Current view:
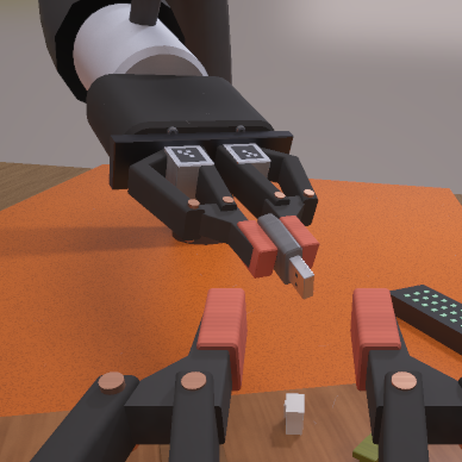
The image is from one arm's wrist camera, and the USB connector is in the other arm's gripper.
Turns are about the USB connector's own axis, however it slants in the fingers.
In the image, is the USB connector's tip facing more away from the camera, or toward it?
Toward

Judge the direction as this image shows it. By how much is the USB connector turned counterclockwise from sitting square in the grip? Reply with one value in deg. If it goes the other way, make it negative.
15

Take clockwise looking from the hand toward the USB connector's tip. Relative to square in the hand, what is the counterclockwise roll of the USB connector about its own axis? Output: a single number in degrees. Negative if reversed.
-15

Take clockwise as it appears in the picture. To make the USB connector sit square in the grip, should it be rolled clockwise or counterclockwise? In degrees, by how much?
15° clockwise
